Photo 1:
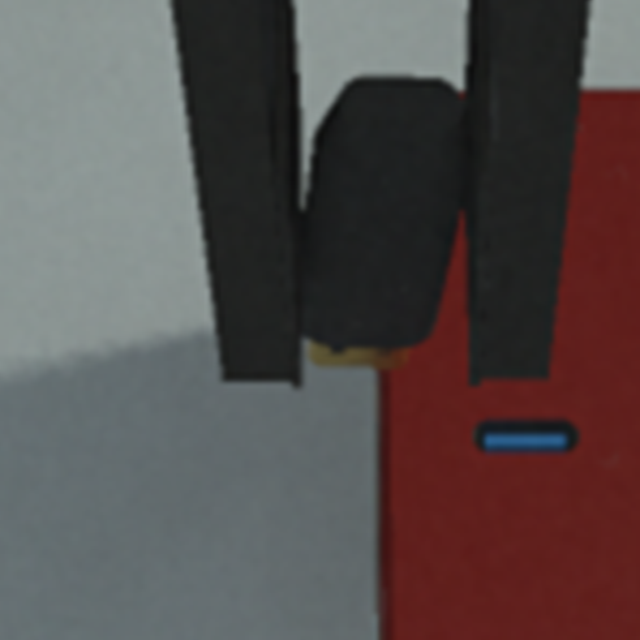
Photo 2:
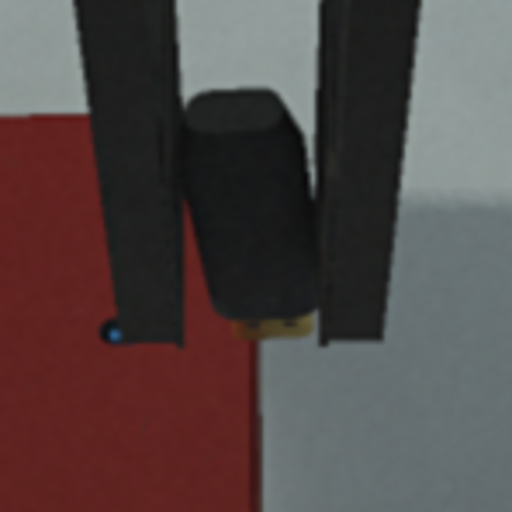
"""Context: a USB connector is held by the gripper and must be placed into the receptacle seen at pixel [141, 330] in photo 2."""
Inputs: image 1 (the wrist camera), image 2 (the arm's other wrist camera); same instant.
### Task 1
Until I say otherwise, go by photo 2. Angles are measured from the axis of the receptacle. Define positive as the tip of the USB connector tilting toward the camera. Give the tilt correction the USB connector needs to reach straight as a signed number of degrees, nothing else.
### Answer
-2
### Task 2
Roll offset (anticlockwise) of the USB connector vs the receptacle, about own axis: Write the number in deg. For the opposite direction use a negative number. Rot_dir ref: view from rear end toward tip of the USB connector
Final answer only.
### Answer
0
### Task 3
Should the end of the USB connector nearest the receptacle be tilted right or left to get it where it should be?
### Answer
left
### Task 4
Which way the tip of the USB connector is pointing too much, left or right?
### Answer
It points too much to the right.
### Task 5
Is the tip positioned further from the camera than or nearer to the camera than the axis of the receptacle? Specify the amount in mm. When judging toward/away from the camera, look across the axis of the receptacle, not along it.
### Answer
5.1 mm nearer
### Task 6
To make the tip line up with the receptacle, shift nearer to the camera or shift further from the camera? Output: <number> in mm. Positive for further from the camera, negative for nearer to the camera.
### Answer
5.1
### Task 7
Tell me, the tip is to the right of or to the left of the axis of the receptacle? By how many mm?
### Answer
13.7 mm right
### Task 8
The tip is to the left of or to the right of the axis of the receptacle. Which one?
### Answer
right
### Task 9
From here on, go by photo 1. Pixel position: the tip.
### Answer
(357,355)
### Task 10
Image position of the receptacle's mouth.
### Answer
(526,436)
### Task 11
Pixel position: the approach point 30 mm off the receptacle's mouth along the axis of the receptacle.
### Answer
(550,262)
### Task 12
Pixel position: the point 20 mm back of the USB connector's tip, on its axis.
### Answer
(377,239)
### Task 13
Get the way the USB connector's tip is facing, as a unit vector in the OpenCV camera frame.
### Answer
[-0.07, 0.44, 0.90]
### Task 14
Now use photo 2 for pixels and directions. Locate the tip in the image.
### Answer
(274,329)
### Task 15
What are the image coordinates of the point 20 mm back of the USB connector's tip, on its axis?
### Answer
(255,228)
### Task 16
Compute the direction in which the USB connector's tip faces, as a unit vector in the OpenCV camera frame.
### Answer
[0.11, 0.48, 0.87]
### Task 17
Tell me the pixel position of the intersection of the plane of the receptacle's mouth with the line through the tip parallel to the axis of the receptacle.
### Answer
(275,361)
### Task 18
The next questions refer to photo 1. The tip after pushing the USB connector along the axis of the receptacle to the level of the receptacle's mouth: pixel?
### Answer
(357,394)
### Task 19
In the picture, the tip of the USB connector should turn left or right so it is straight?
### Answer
right
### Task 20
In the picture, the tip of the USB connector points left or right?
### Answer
left
